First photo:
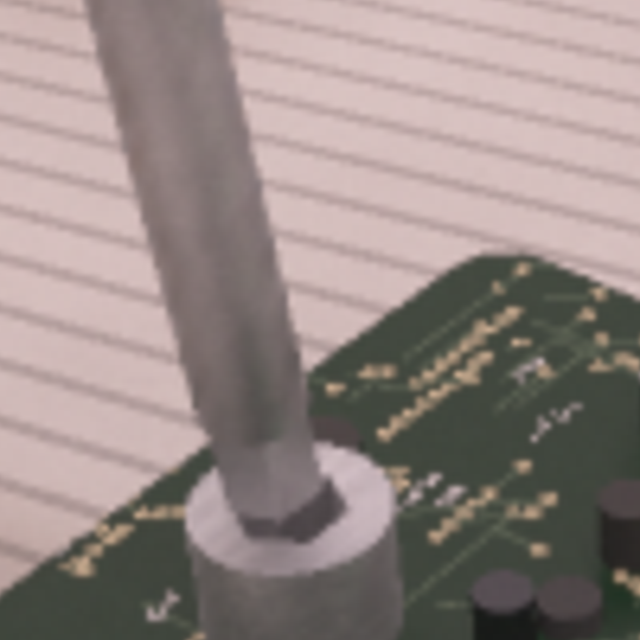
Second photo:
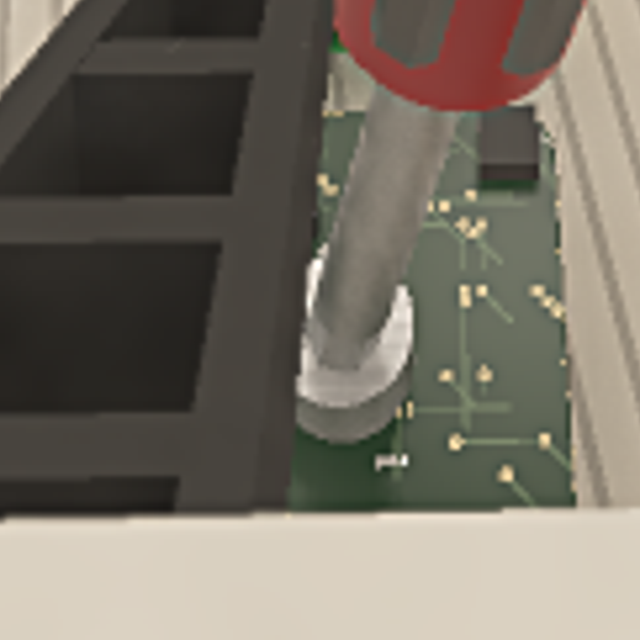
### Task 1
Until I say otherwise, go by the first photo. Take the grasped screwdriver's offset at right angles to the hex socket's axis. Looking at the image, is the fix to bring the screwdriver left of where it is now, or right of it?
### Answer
The fix is to bring it right.
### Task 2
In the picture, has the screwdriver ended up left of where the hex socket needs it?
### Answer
Yes
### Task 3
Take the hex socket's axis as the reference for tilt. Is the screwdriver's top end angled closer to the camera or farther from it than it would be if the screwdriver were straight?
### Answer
It's angled closer to the camera.
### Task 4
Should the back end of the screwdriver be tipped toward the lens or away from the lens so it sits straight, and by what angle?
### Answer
Away from the lens, 9°
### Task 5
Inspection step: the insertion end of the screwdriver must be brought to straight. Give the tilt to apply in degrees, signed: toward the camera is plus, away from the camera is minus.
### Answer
9°
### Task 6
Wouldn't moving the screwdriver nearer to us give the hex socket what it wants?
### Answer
Yes
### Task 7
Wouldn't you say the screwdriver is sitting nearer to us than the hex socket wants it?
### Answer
No
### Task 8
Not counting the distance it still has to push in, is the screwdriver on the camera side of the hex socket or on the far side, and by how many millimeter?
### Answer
On the far side, 1.2 mm.
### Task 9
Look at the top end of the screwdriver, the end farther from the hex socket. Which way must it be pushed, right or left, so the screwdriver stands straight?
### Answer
Right
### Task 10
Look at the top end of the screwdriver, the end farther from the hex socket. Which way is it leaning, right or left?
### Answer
Left
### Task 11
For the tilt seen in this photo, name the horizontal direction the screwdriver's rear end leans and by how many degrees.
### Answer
Left, 5°
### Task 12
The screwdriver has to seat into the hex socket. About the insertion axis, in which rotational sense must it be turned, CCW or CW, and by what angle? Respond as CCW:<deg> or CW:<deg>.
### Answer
CCW:8
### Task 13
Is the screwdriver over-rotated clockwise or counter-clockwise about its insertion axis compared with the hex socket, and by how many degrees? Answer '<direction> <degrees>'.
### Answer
clockwise 8
